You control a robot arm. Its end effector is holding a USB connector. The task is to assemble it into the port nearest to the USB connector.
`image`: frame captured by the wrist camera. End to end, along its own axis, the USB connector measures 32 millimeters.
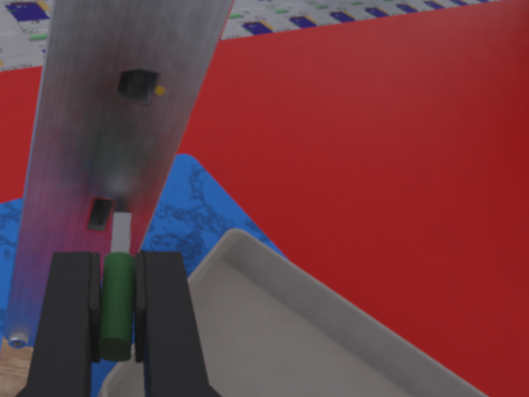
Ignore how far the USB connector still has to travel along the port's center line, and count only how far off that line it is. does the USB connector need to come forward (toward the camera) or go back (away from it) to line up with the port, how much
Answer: forward, 0.7 mm
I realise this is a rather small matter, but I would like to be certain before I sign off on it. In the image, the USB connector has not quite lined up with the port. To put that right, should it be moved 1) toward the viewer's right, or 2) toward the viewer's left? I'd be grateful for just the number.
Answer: 2
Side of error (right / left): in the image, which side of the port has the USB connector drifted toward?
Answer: Right
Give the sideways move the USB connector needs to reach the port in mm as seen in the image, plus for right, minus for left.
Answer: -6.0 mm
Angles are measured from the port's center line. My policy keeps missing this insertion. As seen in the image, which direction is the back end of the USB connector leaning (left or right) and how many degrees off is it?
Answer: Left, 4 degrees
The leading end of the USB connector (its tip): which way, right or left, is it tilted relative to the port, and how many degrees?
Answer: Right, 4°
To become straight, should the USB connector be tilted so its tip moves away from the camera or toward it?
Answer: It should be tilted so its tip moves away from the camera.
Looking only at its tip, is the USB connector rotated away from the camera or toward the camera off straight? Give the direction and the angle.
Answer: Toward the camera, 10°
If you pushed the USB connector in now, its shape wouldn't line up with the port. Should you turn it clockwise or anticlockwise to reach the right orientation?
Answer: Turn it clockwise.
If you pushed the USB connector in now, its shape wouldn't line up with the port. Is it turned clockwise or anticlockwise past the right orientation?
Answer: It's turned anticlockwise past it.
